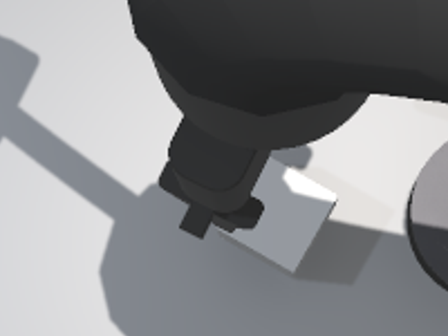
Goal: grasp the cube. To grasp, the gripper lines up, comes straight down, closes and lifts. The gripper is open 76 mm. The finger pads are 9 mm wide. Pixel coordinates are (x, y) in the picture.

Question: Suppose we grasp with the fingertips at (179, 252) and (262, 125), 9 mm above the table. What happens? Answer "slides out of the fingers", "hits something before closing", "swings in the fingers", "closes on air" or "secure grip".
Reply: closes on air
